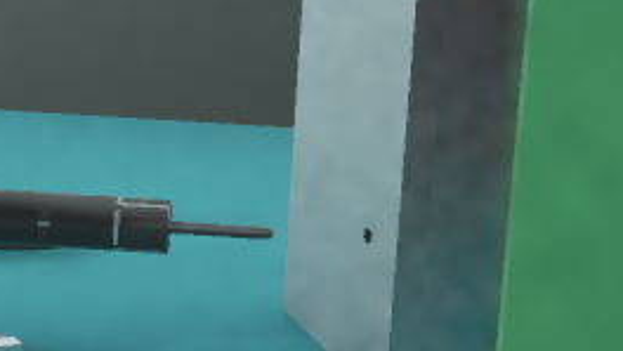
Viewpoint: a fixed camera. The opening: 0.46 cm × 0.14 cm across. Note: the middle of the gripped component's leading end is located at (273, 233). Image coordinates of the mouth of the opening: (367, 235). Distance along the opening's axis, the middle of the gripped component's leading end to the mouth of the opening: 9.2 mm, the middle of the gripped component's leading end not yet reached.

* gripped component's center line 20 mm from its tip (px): (96, 222)
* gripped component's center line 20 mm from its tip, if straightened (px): (95, 225)
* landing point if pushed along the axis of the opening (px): (353, 237)
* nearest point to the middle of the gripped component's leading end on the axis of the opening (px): (284, 232)

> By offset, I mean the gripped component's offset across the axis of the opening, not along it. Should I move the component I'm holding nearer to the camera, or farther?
I should move it nearer.

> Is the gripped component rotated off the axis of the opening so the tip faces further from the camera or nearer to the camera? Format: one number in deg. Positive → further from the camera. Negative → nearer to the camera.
-9

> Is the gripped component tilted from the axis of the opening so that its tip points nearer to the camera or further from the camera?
nearer

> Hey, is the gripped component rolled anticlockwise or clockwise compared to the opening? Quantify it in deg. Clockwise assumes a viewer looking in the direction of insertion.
Can't tell exactly from this view: probably between 13° clockwise and 17° anticlockwise. I'd look again from closer, or from another side.
